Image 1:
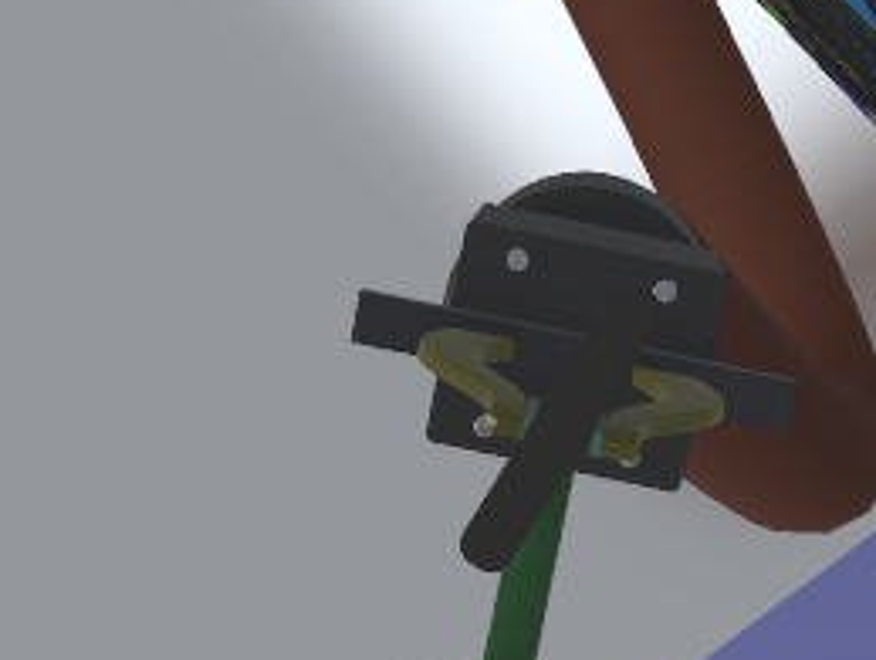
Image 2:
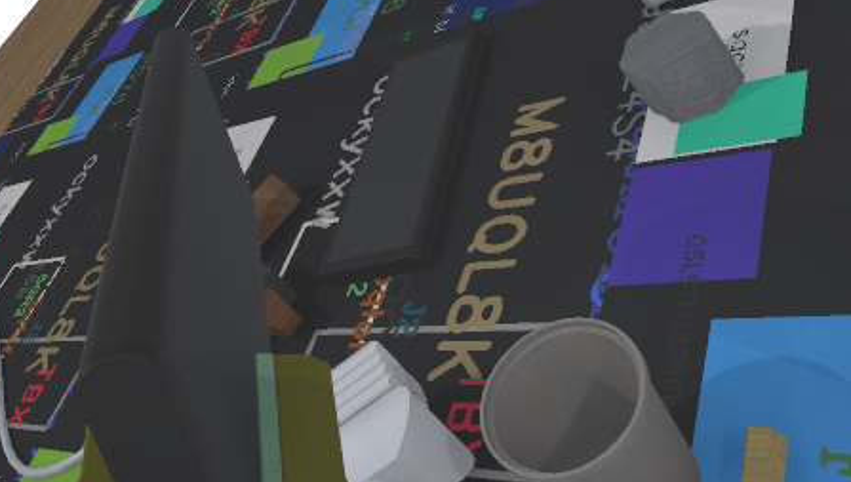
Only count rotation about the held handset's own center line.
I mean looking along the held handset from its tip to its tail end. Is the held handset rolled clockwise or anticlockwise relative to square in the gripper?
clockwise

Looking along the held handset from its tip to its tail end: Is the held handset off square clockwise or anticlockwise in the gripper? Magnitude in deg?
20° clockwise

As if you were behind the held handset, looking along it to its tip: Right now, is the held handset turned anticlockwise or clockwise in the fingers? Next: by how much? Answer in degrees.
20° anticlockwise
